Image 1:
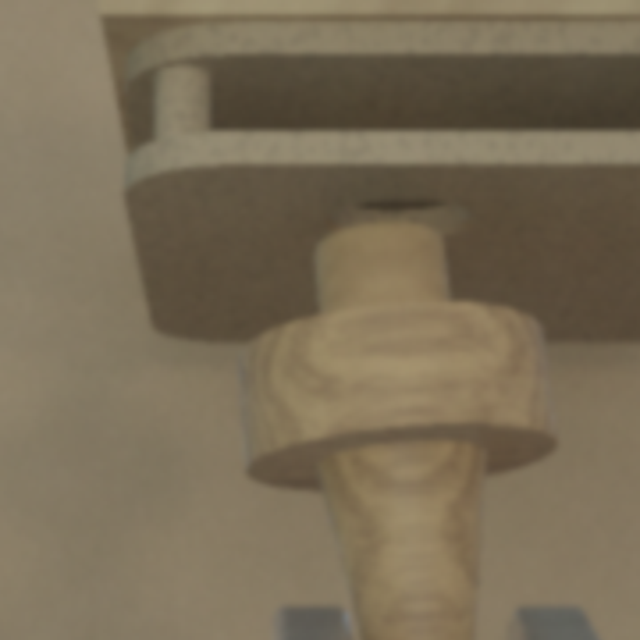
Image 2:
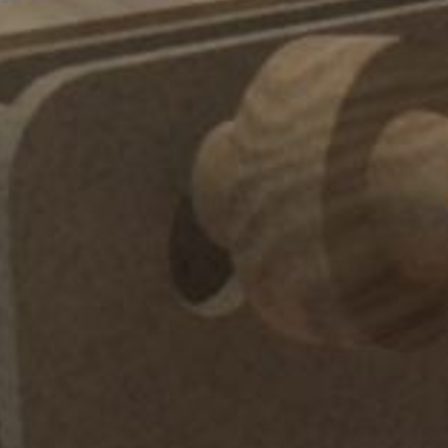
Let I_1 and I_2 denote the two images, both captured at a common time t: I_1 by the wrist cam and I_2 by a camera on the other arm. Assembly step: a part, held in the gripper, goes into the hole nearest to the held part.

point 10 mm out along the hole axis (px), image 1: (403, 323)
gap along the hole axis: 4 mm
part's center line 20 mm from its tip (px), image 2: (411, 196)
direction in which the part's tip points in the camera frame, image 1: [-0.07, -0.94, 0.33]
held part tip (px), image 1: (378, 243)
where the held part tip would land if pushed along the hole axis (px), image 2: (198, 178)
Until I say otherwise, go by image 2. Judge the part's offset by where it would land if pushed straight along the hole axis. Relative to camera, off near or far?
Near
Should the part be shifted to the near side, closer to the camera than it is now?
No
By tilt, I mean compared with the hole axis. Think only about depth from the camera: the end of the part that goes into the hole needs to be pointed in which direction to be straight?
Away from the camera
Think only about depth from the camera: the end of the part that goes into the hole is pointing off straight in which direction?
Toward the camera
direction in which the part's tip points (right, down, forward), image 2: [-0.87, -0.10, 0.49]
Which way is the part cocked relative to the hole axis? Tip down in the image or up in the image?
down
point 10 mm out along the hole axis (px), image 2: (302, 258)
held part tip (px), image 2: (230, 184)
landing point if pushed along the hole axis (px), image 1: (377, 202)
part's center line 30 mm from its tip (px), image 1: (412, 573)
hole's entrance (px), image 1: (400, 221)
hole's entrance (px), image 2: (221, 241)
